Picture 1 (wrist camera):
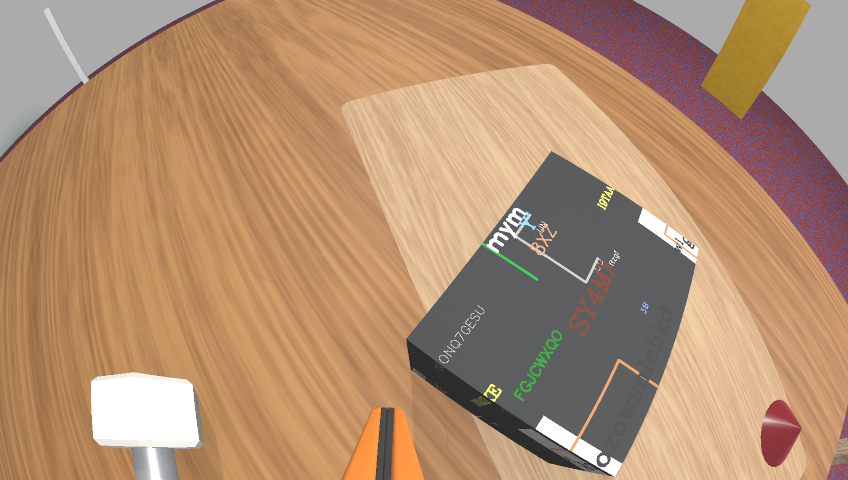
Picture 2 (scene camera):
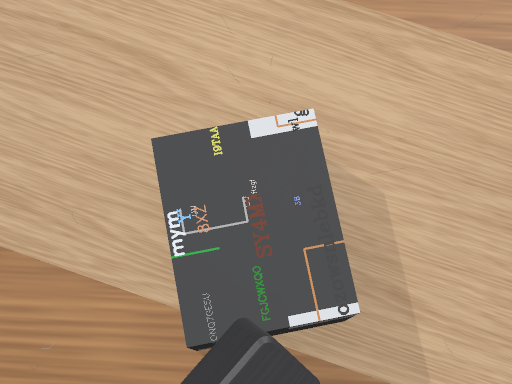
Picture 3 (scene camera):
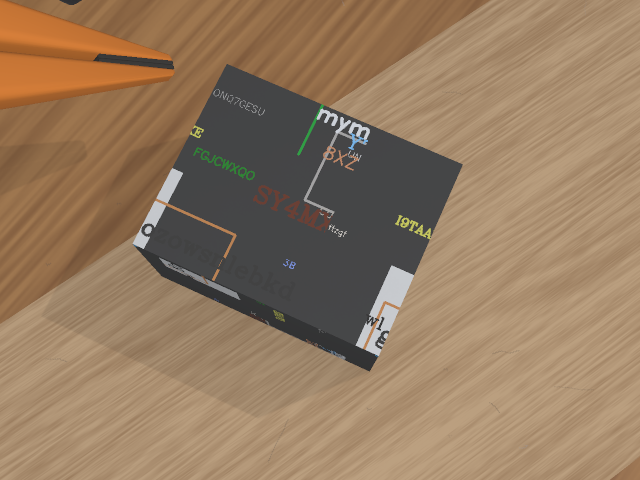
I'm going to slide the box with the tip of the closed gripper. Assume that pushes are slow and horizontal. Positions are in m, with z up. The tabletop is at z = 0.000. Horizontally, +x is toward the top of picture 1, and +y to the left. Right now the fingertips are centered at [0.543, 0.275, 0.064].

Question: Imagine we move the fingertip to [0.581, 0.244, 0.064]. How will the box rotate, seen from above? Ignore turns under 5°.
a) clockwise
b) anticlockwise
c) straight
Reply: a
